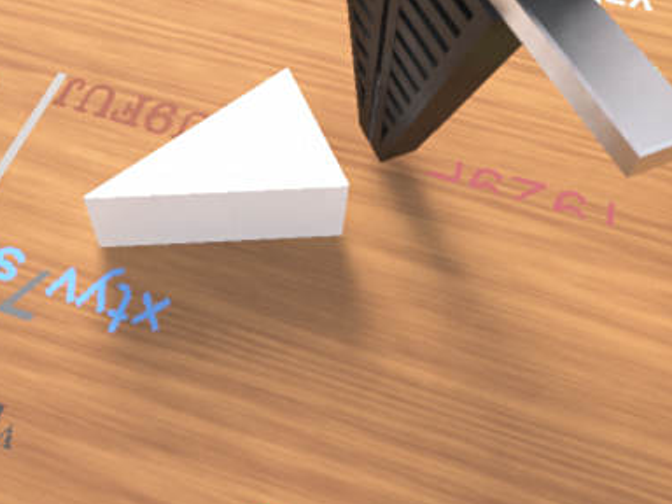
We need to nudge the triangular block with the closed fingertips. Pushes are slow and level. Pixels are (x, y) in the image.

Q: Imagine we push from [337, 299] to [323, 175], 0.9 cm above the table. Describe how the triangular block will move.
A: It slides, and turns counterclockwise by about 45° (seen from above).
